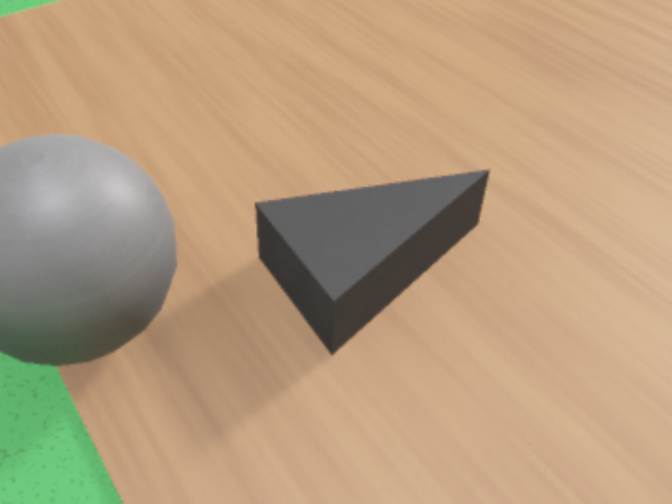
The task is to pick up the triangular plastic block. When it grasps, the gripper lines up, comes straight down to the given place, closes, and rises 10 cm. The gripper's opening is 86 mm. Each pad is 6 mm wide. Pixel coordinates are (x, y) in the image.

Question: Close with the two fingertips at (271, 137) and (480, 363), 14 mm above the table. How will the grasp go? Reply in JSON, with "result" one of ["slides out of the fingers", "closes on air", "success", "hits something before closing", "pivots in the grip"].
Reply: {"result": "success"}
